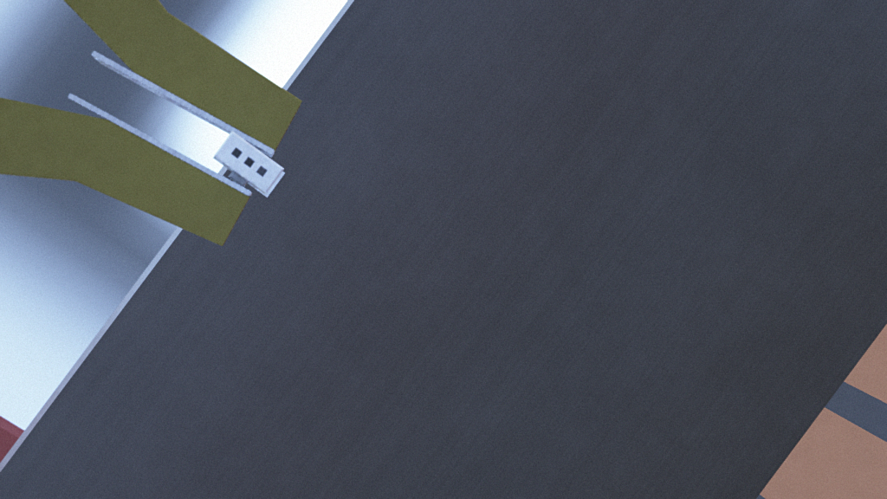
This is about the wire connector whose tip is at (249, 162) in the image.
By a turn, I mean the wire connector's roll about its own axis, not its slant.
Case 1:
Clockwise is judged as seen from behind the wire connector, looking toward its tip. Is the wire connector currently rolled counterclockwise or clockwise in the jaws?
Counterclockwise
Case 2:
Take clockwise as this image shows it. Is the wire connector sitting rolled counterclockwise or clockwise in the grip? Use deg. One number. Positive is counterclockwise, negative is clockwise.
-7
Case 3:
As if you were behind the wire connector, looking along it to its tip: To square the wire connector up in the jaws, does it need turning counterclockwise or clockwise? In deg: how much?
Clockwise, 7 deg
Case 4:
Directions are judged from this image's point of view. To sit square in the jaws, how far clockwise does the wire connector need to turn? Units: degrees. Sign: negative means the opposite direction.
-7
